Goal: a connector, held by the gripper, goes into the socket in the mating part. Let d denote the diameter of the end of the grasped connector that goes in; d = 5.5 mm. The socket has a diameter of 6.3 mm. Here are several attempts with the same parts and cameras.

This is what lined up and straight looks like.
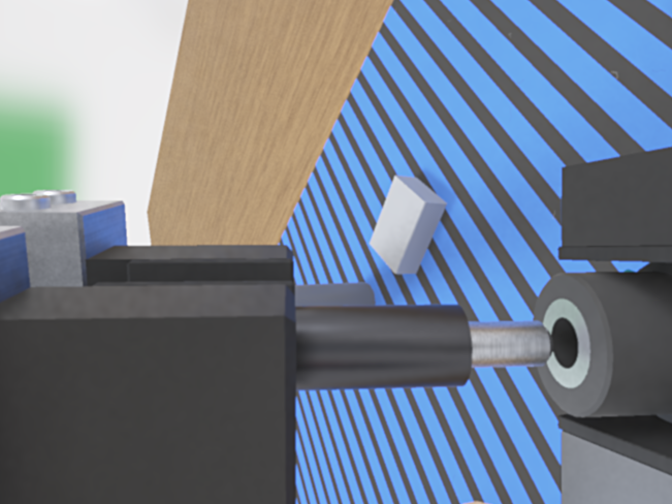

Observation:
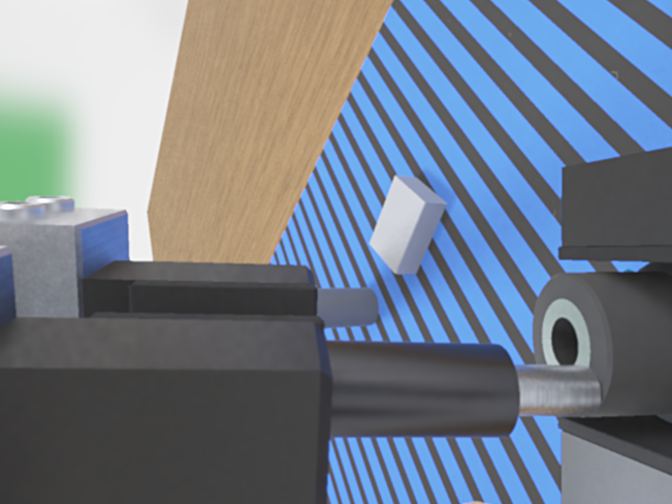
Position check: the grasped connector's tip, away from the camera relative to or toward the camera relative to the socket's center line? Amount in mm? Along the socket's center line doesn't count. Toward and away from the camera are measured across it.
Toward, 4.8 mm
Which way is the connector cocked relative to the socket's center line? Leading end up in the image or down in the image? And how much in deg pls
Down, 2 deg
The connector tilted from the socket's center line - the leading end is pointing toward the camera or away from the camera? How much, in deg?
Away, 3 deg
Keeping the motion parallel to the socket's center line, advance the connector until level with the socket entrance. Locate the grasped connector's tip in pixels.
(594,390)

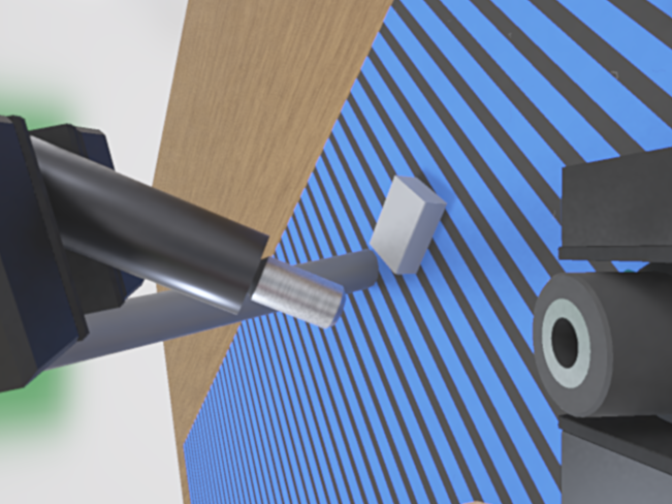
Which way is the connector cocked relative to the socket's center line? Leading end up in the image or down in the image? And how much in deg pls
Down, 22 deg
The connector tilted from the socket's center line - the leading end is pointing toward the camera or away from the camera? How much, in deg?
Away, 8 deg
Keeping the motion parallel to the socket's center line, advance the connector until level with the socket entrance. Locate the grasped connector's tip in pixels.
(564,306)

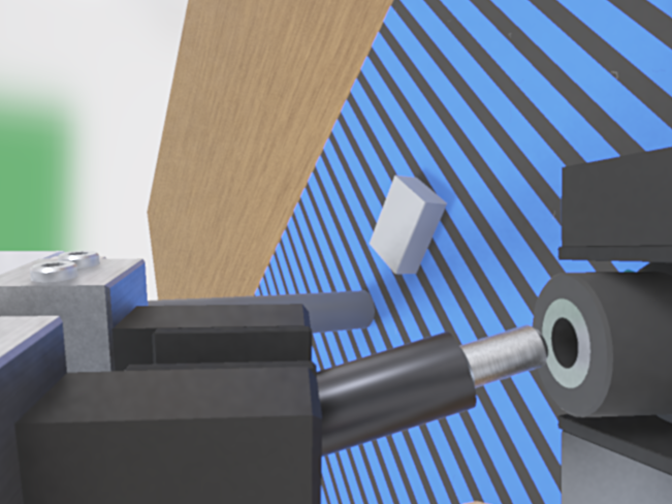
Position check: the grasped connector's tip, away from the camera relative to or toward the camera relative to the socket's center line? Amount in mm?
Away, 2.3 mm
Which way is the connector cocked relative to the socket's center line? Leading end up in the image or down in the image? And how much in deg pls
Up, 16 deg
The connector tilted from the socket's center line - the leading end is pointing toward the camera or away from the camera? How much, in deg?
Toward, 4 deg
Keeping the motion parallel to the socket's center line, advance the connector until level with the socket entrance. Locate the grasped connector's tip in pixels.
(554,343)

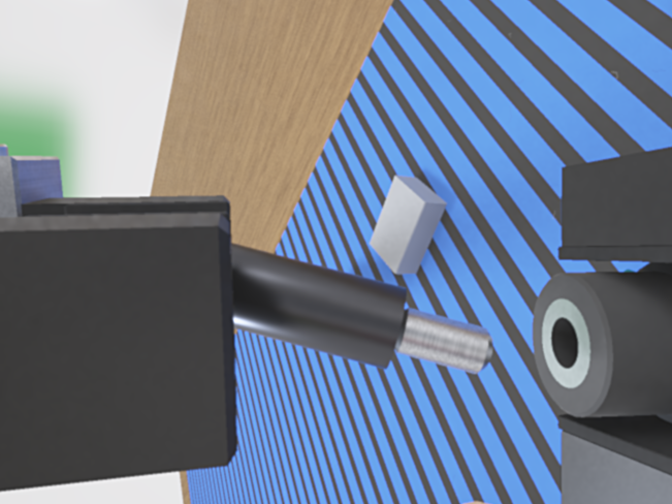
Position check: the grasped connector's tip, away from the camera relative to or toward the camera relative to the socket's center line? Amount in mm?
Toward, 2.2 mm
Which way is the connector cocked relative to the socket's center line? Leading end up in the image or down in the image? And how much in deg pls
Down, 16 deg
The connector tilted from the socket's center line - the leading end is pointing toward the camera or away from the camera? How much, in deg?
Toward, 5 deg
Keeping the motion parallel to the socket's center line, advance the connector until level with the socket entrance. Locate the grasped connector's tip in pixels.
(575,350)

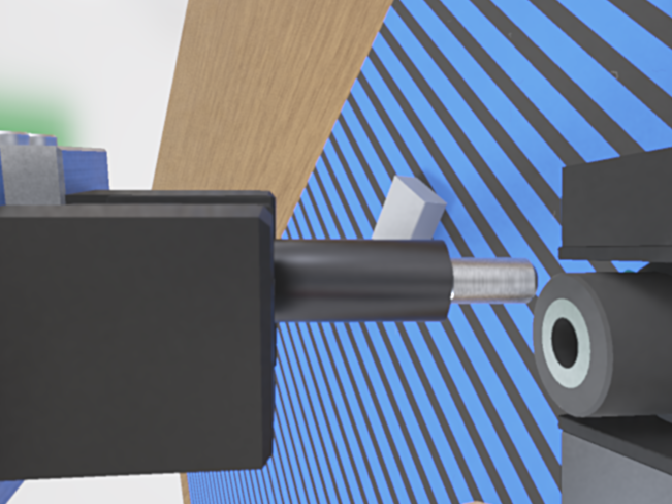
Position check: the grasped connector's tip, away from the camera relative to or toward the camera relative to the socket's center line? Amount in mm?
Toward, 2.2 mm
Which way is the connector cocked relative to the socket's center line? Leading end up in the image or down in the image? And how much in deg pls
Down, 1 deg
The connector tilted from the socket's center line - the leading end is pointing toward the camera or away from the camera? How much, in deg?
Toward, 2 deg
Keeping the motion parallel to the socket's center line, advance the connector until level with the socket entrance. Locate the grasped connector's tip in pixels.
(569,280)

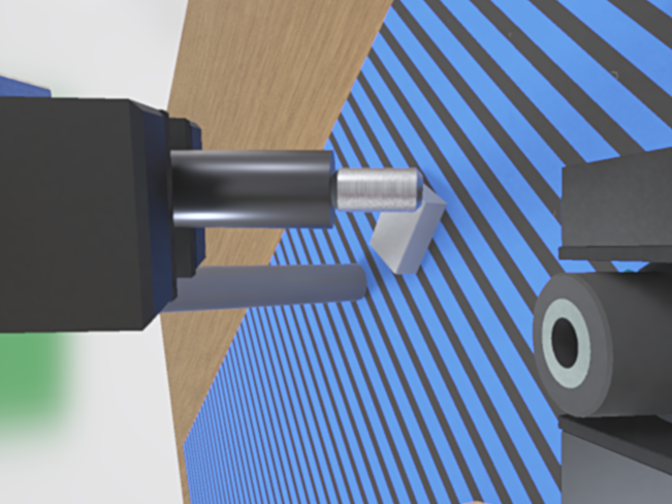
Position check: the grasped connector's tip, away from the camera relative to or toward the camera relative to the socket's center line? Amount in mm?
Away, 0.7 mm
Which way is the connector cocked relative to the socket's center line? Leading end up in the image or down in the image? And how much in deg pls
Down, 2 deg
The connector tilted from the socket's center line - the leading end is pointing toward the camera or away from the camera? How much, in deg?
Toward, 10 deg
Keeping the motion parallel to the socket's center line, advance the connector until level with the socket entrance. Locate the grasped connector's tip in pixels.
(558,191)

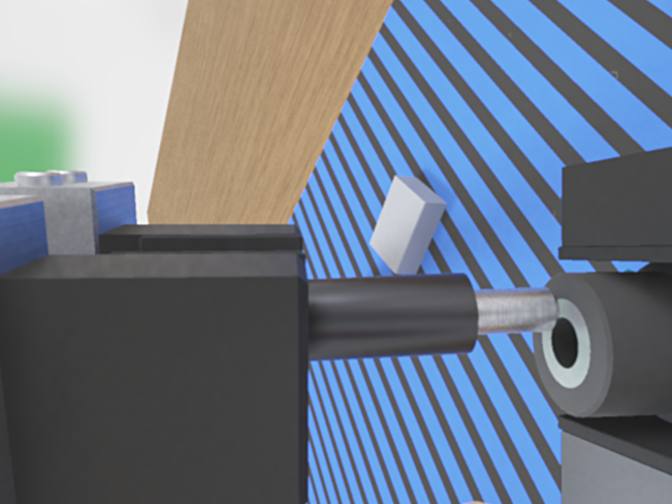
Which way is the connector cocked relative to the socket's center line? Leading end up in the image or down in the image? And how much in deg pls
Up, 2 deg
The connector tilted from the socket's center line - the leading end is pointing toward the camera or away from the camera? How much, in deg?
Toward, 2 deg
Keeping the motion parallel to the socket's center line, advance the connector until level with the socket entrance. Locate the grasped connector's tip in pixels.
(563,308)
